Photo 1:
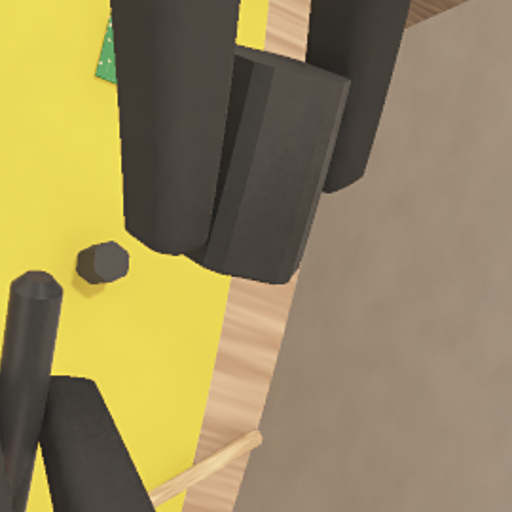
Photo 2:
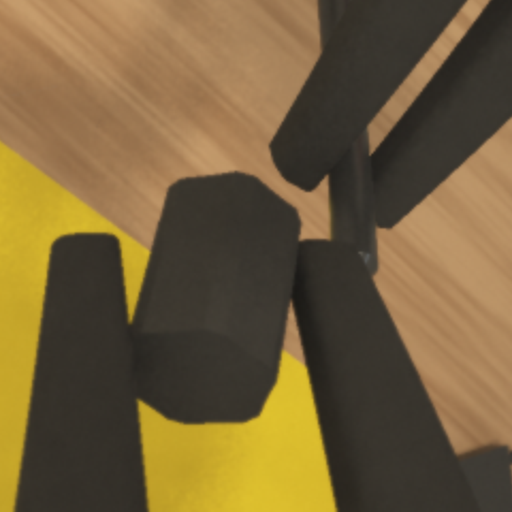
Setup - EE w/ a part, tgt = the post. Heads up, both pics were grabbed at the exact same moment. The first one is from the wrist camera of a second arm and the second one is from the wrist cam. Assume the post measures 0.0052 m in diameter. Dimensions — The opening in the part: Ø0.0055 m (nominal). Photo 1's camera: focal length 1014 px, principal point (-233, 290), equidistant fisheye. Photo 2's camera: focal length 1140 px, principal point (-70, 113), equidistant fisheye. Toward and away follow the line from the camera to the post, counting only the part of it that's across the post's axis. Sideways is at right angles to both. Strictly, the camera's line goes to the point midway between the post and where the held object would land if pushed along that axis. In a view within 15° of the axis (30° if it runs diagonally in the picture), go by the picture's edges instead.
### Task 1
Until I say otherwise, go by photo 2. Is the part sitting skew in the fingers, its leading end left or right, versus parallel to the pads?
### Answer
right

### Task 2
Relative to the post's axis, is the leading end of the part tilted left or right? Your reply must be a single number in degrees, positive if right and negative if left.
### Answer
6

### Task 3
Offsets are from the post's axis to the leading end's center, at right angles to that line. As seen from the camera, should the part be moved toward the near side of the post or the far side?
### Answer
far

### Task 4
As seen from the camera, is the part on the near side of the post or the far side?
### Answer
near

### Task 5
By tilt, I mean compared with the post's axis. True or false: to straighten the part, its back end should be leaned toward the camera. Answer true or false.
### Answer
false

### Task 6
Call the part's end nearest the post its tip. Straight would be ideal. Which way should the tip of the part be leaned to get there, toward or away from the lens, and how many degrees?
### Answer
Toward the lens, 2°

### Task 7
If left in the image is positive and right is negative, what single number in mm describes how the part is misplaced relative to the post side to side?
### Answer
+12.7 mm

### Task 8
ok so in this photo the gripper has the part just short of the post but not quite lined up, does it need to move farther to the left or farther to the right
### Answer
farther to the right
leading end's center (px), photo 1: (229, 254)
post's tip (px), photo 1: (38, 276)
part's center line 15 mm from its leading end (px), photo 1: (270, 101)
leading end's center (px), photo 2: (229, 221)
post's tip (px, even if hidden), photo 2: (355, 276)
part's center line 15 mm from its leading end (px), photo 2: (202, 345)
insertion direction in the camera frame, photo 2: [0.21, -0.67, 0.71]
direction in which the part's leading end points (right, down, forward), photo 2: [0.32, -0.65, 0.69]
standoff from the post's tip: 3.8 mm
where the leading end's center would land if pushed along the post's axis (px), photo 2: (230, 192)
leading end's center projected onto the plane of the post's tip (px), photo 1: (221, 291)
